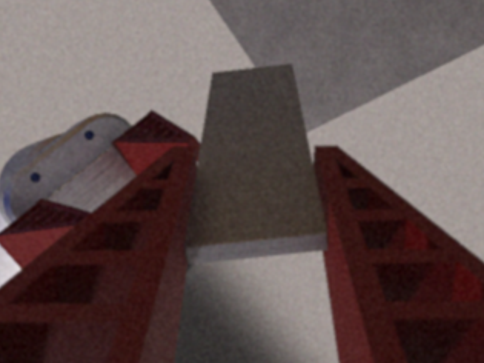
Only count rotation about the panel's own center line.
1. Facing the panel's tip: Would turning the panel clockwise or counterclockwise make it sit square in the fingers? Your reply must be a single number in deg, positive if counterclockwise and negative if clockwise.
6

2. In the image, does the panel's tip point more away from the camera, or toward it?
away

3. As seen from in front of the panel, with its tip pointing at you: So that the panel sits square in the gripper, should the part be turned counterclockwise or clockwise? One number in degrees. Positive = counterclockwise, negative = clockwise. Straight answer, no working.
6

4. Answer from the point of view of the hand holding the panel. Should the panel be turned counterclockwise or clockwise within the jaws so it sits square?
clockwise
